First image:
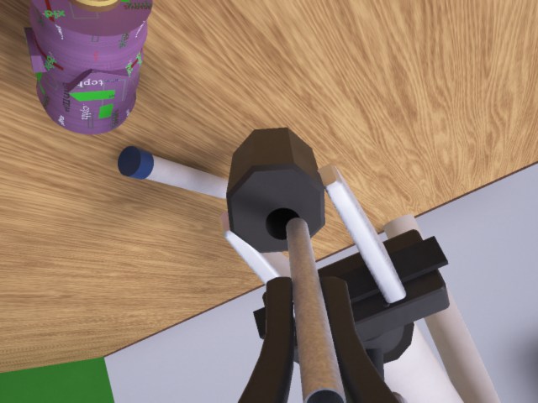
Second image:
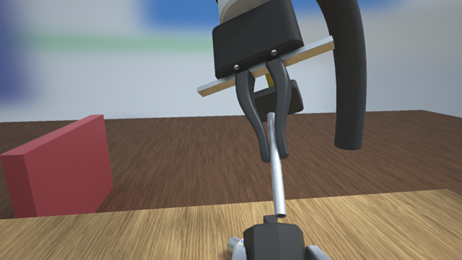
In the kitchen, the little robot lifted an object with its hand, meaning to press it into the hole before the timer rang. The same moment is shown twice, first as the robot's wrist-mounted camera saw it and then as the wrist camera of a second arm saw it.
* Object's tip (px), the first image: (296,227)
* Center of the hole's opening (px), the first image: (283,224)
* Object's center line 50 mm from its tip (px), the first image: (308,299)
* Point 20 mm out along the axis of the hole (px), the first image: (285,252)
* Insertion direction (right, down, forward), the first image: [-0.01, -0.41, 0.91]
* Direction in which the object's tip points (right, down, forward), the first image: [0.00, -0.29, 0.96]
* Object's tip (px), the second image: (280,215)
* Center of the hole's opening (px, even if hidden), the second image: (273,227)
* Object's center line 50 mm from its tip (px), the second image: (274,150)
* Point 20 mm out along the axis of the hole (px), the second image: (270,194)
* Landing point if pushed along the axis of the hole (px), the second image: (281,226)
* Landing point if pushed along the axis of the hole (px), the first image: (295,219)
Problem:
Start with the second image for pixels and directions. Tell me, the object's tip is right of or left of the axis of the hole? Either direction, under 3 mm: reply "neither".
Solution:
Right
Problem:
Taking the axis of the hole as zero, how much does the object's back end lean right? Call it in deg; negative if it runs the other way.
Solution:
1
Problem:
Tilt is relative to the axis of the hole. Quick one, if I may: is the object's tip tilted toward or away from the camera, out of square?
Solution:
Toward
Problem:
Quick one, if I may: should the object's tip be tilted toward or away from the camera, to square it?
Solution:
Away
